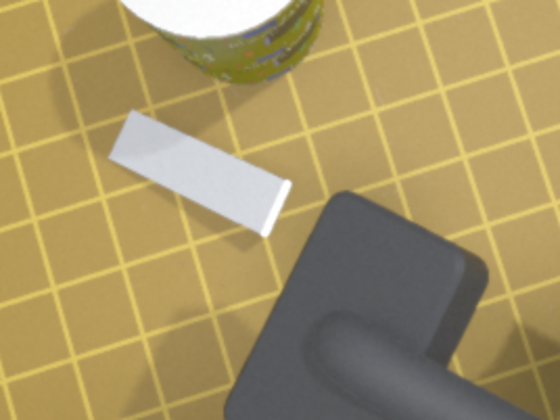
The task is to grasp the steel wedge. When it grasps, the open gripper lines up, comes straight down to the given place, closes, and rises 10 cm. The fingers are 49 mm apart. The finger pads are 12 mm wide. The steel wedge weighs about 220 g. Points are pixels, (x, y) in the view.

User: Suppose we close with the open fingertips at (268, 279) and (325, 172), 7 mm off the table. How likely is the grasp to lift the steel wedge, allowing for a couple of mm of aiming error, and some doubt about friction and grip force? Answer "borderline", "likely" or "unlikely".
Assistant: borderline
